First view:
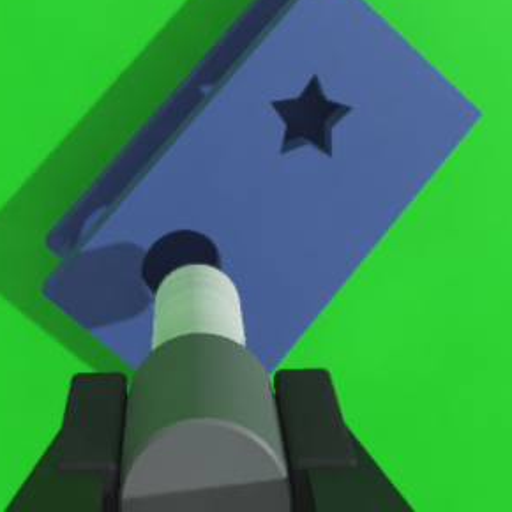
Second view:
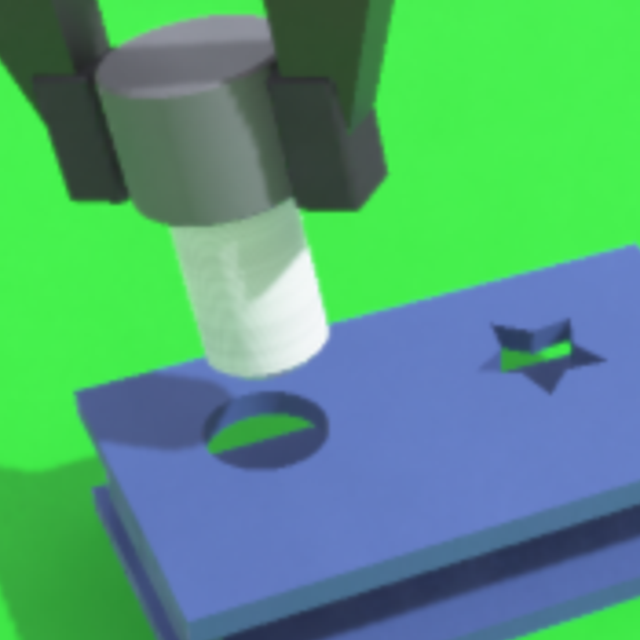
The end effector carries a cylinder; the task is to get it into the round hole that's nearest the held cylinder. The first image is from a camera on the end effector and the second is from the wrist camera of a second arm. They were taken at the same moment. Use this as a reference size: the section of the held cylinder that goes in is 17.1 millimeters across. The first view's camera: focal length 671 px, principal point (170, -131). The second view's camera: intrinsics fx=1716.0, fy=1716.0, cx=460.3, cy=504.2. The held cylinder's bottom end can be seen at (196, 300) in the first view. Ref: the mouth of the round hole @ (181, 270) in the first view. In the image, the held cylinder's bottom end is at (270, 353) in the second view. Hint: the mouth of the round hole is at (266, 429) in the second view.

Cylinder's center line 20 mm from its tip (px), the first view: (199, 374)
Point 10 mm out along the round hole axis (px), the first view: (189, 299)
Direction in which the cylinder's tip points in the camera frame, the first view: [0.01, -0.01, 1.00]
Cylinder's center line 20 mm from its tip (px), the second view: (236, 226)
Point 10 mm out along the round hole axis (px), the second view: (260, 373)
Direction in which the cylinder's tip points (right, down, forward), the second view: [0.15, 0.79, 0.59]
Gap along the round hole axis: 13 mm
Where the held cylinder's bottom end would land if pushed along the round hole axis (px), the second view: (276, 425)
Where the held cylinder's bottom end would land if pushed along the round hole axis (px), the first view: (185, 263)

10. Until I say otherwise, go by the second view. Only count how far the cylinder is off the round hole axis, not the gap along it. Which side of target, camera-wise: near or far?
Far.

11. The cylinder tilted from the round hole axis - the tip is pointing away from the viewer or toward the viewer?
Toward

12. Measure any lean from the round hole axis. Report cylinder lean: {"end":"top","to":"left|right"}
{"end":"top","to":"left"}

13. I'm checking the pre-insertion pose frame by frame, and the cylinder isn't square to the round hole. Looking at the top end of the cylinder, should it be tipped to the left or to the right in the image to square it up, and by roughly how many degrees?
To the right, about 8°

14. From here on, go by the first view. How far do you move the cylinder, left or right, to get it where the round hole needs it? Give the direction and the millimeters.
1 mm left
